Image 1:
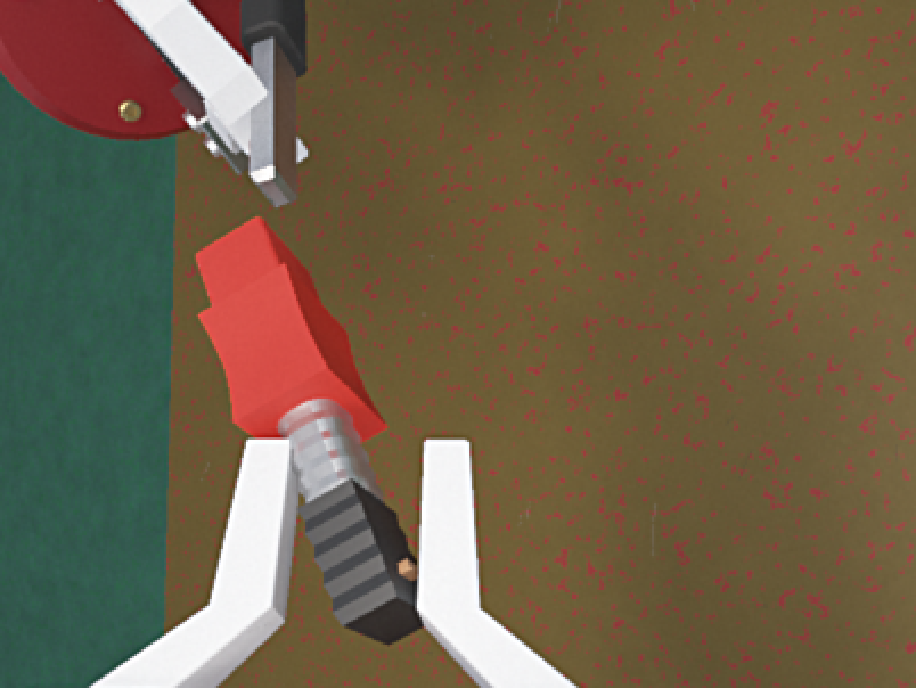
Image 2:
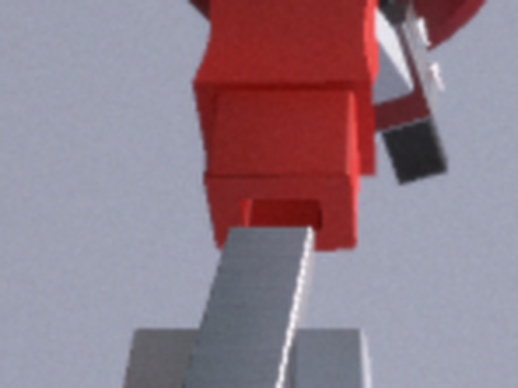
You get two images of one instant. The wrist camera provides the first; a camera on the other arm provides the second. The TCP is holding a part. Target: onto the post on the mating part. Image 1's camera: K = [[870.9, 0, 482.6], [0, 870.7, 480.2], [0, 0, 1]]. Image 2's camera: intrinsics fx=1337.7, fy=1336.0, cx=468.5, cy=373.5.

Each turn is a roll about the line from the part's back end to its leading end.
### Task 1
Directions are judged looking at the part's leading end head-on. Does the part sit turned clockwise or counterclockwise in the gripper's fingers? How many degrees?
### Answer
Clockwise, 19°
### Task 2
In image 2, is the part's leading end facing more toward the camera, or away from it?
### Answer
Toward
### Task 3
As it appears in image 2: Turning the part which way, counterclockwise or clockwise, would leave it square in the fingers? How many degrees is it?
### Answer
Counterclockwise, 19°
